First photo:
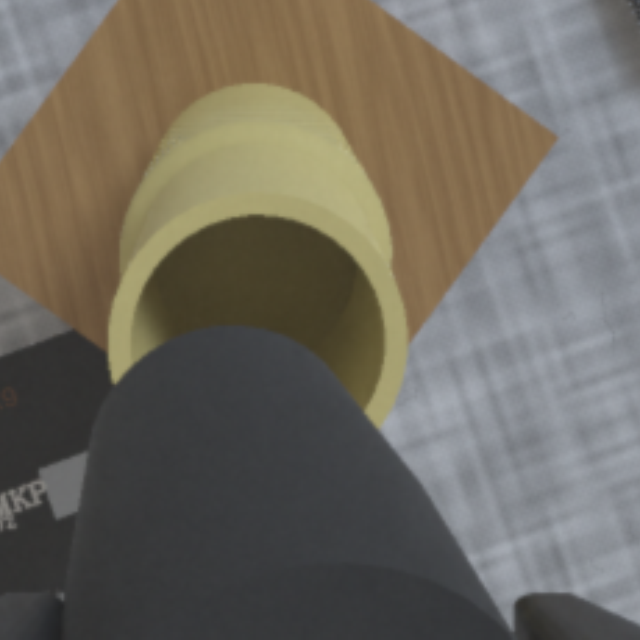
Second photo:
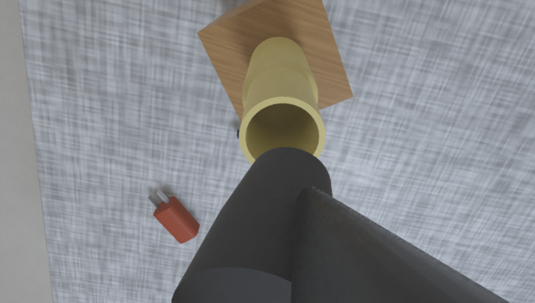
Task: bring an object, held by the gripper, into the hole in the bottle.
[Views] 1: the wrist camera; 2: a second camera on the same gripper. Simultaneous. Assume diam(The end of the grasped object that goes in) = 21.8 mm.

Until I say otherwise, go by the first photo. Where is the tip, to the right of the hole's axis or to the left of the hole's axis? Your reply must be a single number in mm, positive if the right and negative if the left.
-2.4

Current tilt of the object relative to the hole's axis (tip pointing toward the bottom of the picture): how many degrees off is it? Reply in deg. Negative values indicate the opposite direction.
-7.7

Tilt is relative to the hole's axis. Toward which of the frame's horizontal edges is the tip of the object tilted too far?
Toward the top edge
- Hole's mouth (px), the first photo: (258,342)
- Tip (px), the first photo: (224,456)
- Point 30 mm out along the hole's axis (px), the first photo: (261,452)
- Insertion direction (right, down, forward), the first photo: [-0.03, 0.00, 1.00]
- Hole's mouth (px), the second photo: (282,138)
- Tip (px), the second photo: (289,183)
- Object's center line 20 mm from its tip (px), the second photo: (272,249)
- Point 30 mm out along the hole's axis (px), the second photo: (285,194)
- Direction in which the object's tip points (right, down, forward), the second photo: [0.20, -0.48, 0.85]
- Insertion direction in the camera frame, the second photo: [0.02, -0.45, 0.89]
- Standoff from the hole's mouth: 29.0 mm
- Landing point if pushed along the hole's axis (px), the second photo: (285,131)
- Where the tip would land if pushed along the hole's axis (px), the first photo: (230,348)

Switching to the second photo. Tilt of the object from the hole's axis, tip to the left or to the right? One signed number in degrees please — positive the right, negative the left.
10.6
